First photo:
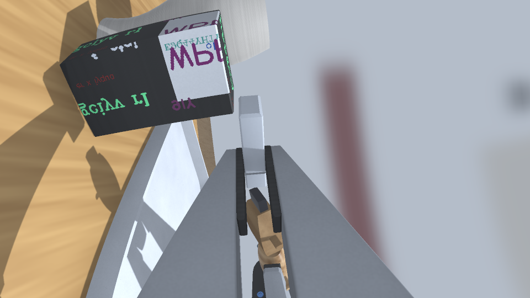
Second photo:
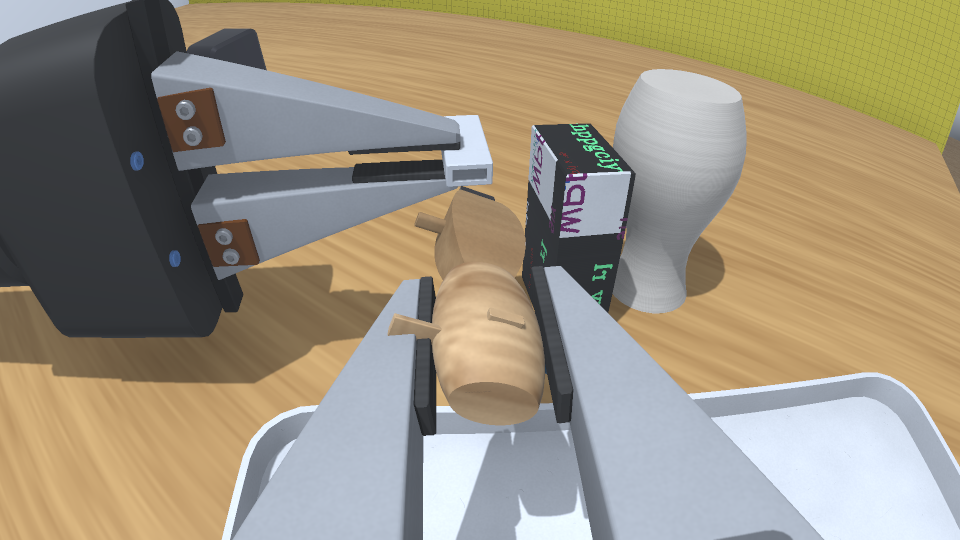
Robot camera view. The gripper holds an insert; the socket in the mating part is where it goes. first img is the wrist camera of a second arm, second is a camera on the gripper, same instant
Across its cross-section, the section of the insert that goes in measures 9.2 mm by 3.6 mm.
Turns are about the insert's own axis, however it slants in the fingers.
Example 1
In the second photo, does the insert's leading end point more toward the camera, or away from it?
Away

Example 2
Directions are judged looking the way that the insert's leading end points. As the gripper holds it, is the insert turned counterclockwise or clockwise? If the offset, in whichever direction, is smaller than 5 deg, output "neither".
Clockwise
